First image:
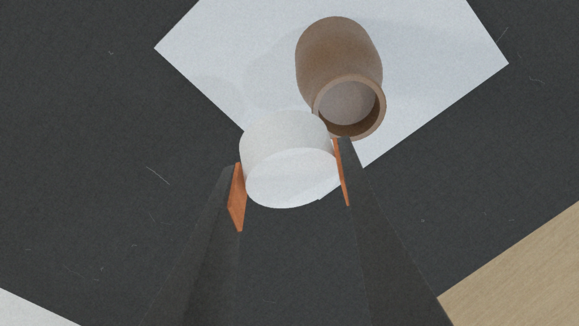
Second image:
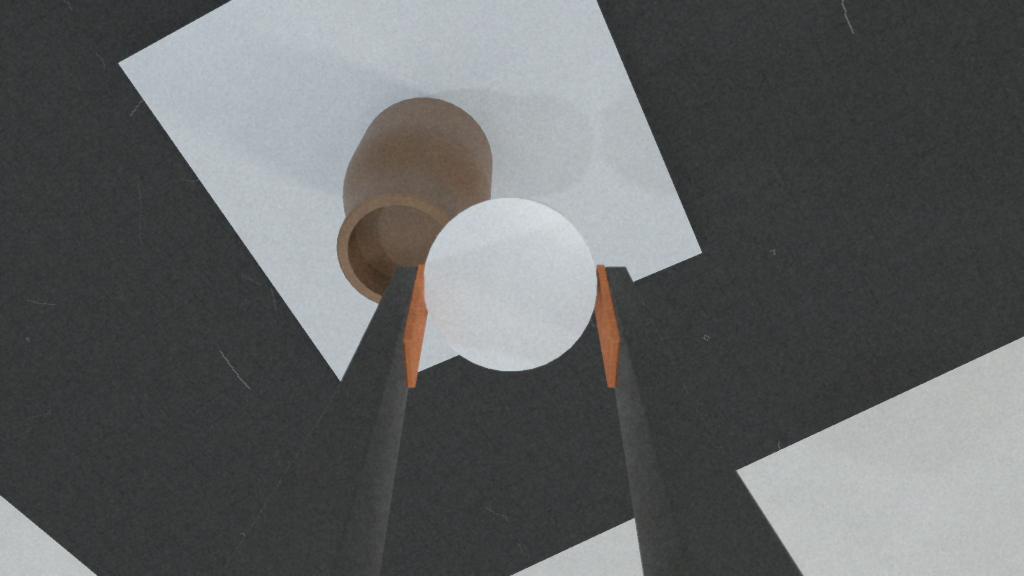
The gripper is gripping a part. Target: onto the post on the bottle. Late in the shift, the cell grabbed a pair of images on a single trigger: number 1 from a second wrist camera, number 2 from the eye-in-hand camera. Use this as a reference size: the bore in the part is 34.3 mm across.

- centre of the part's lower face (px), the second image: [516, 275]
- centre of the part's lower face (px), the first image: [283, 142]
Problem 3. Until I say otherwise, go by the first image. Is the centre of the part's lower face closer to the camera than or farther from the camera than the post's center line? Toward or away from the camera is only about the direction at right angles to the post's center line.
farther
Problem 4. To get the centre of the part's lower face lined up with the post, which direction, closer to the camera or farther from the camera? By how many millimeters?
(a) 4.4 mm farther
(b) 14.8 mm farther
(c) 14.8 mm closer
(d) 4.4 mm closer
d
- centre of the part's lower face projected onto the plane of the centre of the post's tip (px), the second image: [516, 252]
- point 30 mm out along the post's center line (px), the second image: [384, 309]
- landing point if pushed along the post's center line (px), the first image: [283, 127]
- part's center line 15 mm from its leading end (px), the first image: [290, 168]
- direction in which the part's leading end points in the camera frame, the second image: [0.09, -0.11, 0.99]
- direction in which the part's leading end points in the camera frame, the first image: [-0.19, -0.75, 0.63]
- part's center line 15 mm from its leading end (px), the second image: [511, 282]
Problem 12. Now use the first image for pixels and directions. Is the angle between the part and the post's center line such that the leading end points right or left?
left
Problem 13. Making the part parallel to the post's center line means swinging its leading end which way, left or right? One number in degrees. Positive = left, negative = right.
-8
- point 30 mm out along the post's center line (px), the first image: [358, 142]
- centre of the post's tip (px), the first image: [349, 109]
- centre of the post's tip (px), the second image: [400, 254]
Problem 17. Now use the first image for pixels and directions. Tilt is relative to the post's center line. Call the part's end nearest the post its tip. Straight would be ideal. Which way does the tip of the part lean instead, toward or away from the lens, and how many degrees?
Toward the lens, 20°
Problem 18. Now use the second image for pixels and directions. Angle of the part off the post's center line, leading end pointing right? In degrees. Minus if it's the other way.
8
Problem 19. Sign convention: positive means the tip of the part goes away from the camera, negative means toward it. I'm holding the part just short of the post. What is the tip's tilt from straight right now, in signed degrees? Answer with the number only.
20
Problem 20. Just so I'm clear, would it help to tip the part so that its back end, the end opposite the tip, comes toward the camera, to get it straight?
No
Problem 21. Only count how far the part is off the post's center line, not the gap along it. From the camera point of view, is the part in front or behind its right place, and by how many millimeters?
In front, 5.0 mm
